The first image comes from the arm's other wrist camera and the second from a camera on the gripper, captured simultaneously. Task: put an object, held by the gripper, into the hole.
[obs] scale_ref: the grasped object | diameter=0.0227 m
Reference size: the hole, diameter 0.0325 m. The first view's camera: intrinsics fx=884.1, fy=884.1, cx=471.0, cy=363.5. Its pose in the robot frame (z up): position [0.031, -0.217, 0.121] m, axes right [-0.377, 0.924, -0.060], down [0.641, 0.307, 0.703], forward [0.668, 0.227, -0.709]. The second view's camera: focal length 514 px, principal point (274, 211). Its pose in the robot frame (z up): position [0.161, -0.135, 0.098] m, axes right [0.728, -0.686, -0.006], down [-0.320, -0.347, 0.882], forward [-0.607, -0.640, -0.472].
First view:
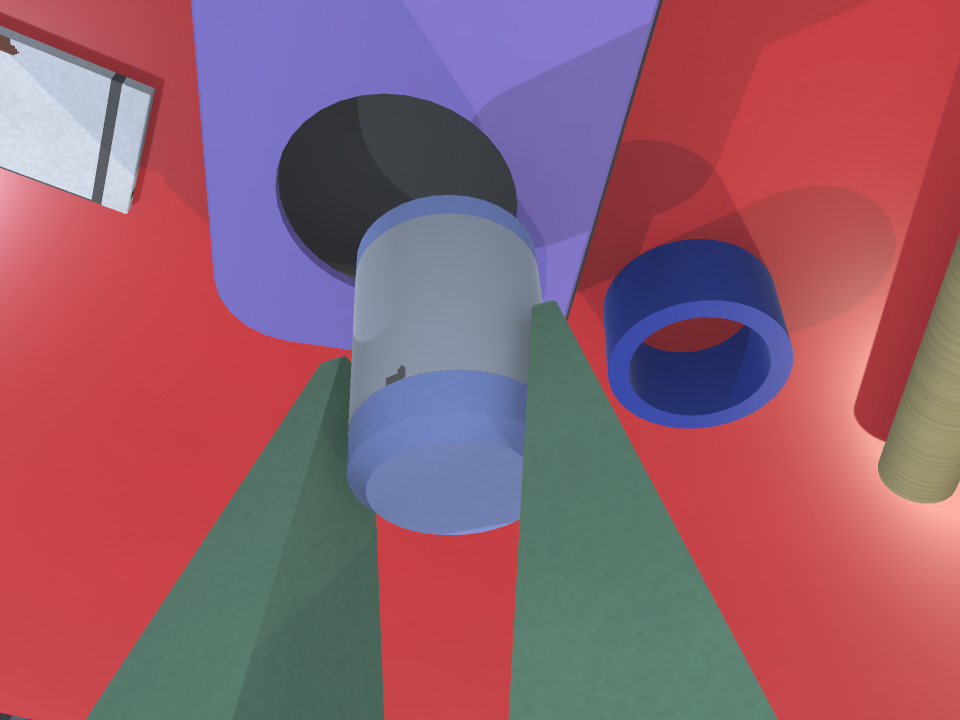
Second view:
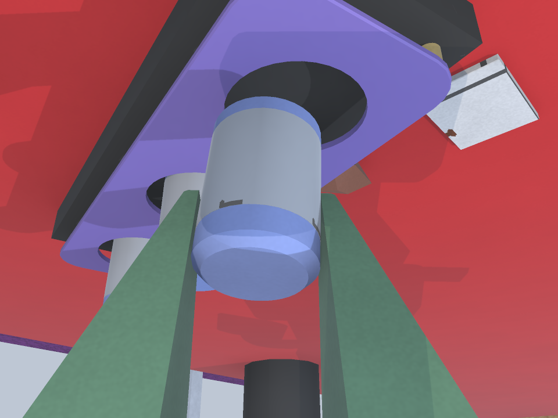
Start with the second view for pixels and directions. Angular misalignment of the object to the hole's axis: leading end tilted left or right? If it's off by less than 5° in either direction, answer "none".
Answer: none
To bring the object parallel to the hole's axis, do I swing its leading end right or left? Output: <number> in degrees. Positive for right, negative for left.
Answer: -3
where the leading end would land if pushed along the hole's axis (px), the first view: (451, 215)
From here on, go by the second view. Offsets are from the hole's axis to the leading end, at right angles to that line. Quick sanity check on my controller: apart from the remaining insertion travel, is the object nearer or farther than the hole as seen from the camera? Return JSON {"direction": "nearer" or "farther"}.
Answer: {"direction": "nearer"}
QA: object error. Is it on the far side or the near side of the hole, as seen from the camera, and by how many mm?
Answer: Near side, 4.3 mm
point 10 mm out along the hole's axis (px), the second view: (296, 149)
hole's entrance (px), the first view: (396, 205)
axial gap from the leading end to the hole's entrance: 0.84 cm
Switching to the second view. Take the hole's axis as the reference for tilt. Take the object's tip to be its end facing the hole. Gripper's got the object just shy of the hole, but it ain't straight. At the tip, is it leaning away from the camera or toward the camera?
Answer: Away
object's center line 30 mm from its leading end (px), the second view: (256, 250)
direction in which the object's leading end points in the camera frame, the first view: [-0.05, -0.78, 0.63]
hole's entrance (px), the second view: (295, 112)
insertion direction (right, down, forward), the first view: [0.06, -0.70, 0.71]
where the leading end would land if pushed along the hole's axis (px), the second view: (268, 100)
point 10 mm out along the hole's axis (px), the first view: (386, 251)
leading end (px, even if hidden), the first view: (446, 253)
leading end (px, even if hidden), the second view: (267, 131)
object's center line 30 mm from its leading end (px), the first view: (454, 449)
